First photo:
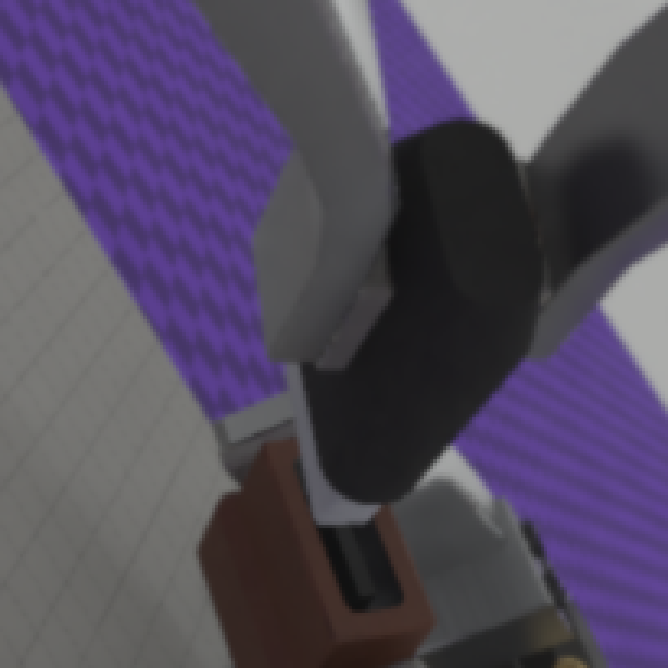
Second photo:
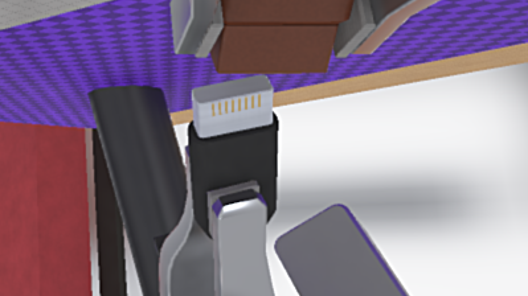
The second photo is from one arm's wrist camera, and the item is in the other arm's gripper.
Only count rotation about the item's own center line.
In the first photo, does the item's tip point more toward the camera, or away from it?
away
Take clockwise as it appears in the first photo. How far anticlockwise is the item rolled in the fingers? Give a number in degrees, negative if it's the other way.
3
